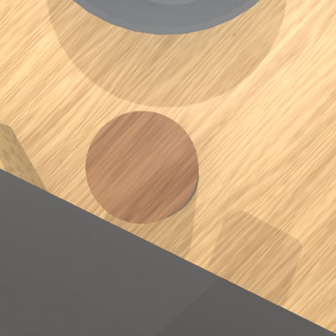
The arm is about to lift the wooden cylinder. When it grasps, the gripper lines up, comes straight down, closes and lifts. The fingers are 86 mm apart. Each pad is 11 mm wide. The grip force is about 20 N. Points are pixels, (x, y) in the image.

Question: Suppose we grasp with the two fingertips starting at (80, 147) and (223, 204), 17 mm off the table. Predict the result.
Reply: It's held firmly, and lifts cleanly.
